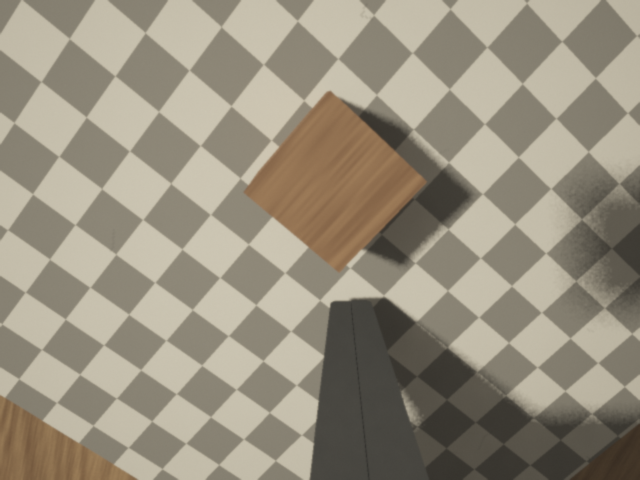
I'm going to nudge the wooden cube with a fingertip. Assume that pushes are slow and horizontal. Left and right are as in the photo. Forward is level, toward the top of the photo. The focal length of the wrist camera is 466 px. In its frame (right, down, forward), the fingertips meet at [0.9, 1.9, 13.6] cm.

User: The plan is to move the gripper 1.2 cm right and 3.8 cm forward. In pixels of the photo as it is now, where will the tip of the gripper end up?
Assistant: [396, 173]

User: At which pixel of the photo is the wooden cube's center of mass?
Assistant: [332, 176]

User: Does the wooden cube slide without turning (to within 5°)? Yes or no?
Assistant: No

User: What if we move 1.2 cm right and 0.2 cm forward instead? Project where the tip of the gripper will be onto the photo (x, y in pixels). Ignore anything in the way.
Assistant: [390, 296]

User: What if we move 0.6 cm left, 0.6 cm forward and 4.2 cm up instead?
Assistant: [337, 366]

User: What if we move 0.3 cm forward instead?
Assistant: [350, 295]
